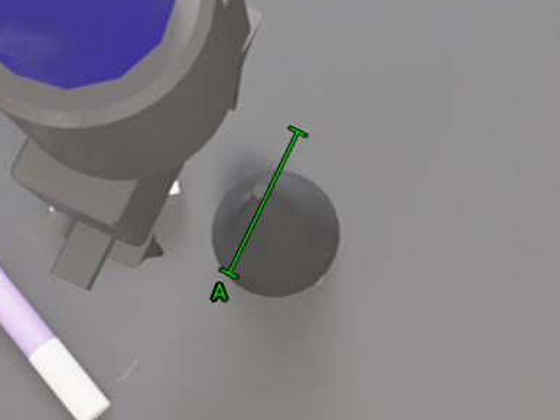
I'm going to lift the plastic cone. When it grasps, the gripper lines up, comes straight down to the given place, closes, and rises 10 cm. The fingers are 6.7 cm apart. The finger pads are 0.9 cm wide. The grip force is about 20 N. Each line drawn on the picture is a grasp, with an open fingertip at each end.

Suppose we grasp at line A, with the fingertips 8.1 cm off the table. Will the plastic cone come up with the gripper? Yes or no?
Yes
